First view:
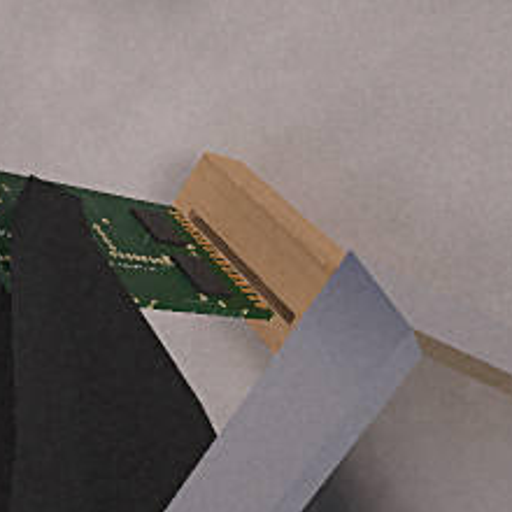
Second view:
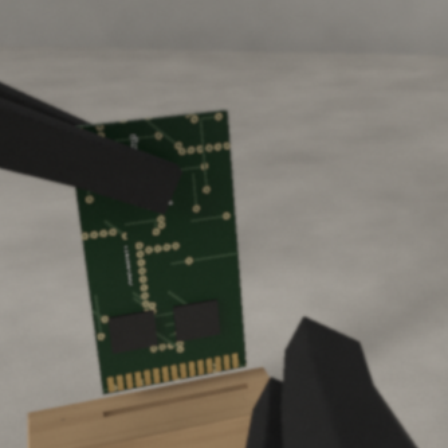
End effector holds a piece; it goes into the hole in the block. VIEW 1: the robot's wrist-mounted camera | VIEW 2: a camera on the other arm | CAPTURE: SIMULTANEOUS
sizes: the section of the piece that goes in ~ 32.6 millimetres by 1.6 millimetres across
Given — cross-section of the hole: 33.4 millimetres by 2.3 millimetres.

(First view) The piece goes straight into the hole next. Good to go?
Yes. It's lined up and straight, so guide it straight in.
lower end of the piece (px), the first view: (219, 259)
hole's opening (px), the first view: (236, 261)
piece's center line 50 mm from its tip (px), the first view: (20, 227)
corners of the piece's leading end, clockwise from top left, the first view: (175, 207), (276, 314), (271, 321), (172, 213)
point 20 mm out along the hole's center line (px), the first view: (168, 250)
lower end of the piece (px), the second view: (176, 379)
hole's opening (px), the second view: (177, 399)
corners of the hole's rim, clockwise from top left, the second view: (102, 411), (247, 382), (250, 387), (103, 417)
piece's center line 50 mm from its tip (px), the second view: (153, 164)
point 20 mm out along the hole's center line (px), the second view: (169, 319)
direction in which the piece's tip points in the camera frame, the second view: [0.05, 0.95, 0.31]
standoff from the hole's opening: 5.1 mm
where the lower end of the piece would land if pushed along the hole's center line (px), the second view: (178, 399)
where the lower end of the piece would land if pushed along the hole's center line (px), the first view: (235, 262)
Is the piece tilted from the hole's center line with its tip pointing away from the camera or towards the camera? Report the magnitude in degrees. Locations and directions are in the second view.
0 deg
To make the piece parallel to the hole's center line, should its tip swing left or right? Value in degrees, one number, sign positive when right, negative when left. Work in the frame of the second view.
0
